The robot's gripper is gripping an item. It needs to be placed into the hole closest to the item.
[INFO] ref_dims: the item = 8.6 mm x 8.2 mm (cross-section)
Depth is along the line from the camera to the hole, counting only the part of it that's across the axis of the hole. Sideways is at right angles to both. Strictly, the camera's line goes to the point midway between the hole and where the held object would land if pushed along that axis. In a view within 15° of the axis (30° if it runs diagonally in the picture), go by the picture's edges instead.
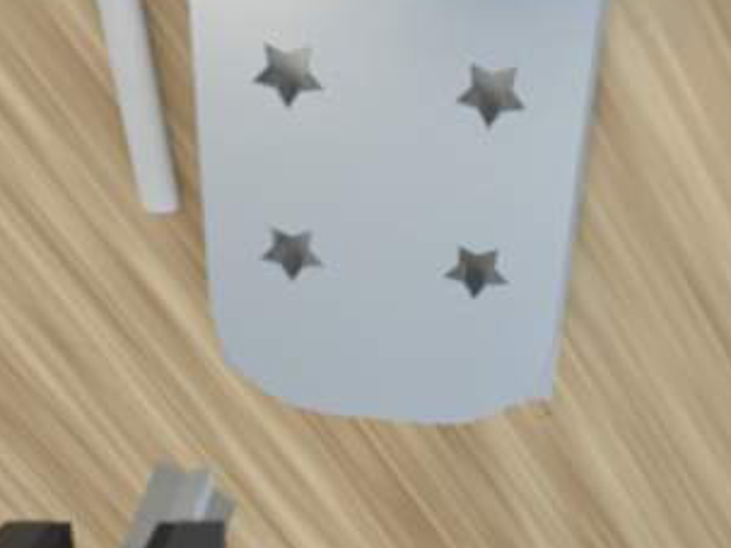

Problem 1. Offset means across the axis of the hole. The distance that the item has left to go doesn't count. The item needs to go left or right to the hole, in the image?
Left
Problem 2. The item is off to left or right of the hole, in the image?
Right
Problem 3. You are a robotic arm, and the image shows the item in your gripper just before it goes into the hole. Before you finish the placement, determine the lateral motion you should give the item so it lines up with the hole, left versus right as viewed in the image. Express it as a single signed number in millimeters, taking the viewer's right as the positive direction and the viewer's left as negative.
-5.2 mm
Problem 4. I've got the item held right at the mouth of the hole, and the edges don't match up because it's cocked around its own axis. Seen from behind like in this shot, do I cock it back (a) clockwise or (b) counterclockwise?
a
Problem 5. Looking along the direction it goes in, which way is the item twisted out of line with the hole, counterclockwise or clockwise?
It's twisted 4.2° counterclockwise out of line.
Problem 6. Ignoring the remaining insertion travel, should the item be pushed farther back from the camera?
Yes.
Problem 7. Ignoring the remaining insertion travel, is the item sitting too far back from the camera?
No.
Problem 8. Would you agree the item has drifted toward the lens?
Yes
